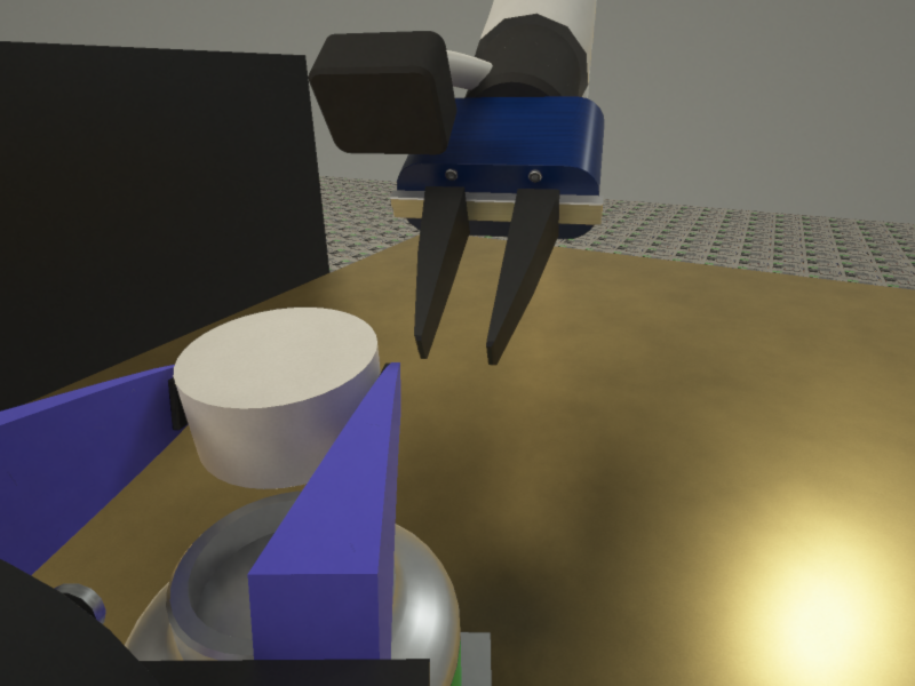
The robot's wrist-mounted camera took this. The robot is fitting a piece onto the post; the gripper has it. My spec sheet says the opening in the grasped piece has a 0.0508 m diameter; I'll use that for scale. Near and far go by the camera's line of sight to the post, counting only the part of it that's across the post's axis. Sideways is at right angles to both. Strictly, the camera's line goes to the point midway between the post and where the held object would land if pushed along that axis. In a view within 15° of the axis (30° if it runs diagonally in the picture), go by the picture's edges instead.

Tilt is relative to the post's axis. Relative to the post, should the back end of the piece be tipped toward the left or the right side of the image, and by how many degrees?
Toward the right side, 2 degrees
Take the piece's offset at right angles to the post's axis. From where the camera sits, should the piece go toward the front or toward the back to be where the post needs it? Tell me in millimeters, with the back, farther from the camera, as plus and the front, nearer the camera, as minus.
-49.1 mm
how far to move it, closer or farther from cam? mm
closer, 49.1 mm
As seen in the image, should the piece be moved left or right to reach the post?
Left
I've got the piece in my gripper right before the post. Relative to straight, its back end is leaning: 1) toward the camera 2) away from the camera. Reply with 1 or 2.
1
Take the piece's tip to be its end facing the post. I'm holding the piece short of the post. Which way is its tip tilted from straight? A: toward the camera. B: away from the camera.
B
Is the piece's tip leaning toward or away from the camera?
It's leaning away from the camera.
